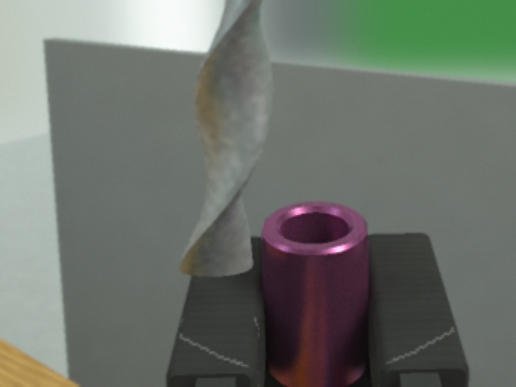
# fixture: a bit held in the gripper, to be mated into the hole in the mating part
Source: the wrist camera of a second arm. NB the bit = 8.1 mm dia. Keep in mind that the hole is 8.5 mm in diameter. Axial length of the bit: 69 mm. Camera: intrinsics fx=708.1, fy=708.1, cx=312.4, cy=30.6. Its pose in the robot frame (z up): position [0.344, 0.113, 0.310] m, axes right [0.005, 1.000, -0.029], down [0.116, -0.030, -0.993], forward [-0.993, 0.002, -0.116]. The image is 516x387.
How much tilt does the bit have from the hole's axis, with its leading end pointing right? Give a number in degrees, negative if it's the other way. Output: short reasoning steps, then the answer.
Leading end at (216, 266)
20 mm back along its center line: (234, 90)
If it were straight, that would be at (206, 88)
The difference has a component of 28.2 px right
At about 9.94 px/mm, that's 28.2 / 9.94 = 2.8 mm
Its tail end leans asin(2.8 / 20) = 8° that way, so its leading end points left
Answer: -8

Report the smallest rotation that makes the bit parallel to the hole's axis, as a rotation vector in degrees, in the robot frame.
[8, -1, -1]

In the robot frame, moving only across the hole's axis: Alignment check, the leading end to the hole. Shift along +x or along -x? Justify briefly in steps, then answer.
Move right ≈ 11.4 mm, along [-0.07, 1.00, 0.00]
Move farther from the camera ≈ 9.6 mm, along [-0.99, -0.07, 0.10]
x: 11.4 × -0.07 + 9.6 × -0.99 = -10.3 mm
Answer: -x

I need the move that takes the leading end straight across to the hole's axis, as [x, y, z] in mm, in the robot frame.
[-10.4, 10.7, 1.0]

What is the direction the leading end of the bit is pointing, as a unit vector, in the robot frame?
[-0.11, -0.15, -0.98]

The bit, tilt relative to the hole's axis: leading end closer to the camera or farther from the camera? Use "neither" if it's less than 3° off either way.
neither

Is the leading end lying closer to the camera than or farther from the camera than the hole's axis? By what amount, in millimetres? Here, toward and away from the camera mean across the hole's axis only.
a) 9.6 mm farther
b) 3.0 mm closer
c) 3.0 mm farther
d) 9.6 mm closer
d

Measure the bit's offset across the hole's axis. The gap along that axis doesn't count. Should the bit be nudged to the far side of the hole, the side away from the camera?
Yes

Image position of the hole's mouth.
(314, 224)

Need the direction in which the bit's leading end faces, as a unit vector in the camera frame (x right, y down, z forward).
[-0.12, 0.97, 0.23]

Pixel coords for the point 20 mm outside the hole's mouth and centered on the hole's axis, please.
(310, 65)

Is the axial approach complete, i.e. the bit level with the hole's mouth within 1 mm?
Yes

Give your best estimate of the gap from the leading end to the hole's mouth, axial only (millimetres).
0.7 mm

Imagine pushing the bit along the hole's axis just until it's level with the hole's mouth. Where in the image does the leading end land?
(216, 272)
